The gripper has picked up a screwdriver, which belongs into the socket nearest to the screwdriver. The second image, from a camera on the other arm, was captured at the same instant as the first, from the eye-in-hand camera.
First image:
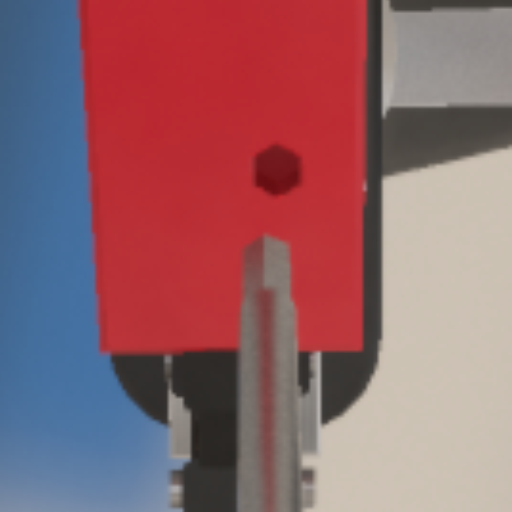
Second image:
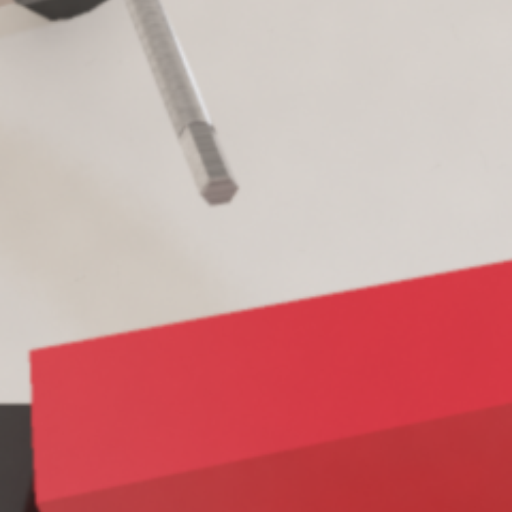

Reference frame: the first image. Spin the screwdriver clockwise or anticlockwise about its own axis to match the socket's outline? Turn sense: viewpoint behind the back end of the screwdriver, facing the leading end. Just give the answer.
Clockwise
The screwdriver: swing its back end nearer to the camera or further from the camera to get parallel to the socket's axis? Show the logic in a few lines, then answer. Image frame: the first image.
If it were straight, the screwdriver would be seen about 19° from end-on
It's seen about 24° from end-on
Its back end leans 24 - 19 = 5° further from the camera, so its leading end points nearer to the camera
Answer: Nearer
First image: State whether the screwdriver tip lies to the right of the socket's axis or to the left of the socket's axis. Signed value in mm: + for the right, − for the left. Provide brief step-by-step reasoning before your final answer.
Leading end at (267, 257), socket at (277, 171)
Gap along the axis ≈ 25.3 mm
Pushed straight in, it lands at (266, 165)
Its miss has a component of 10.5 px to the left
Scale that way ≈ 11.0 px/mm
Offset = 10.5 / 11.0 = 1.0 mm
Answer: -1.0
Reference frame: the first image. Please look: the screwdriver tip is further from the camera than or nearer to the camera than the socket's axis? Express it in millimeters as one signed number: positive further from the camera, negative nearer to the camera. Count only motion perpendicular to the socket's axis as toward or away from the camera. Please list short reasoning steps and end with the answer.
The first image: leading end at (267, 257), socket at (277, 171)
The second image: leading end at (220, 192), socket at (254, 364)
Let g be the gap along the axis, d the offset away from the first image's camera, and s the offset to the right in the first image
s ≈ -1.0 mm
In the first image it looks 6.6 mm out along the axis: 0.28 g + 0.96 d + 0.01 s = 6.6
In the second image it looks 18.3 mm out along the axis: 0.75 g + 0.03 d + 0.66 s = 18.3
Solving: g = 25.3 mm, d = -0.5 mm
Answer: -0.5
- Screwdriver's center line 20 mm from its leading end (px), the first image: (268, 376)
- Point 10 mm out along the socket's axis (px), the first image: (277, 205)
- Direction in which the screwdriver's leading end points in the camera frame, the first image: [-0.02, -0.61, 0.79]
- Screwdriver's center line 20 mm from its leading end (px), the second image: (177, 87)
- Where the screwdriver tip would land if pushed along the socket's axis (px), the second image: (261, 370)
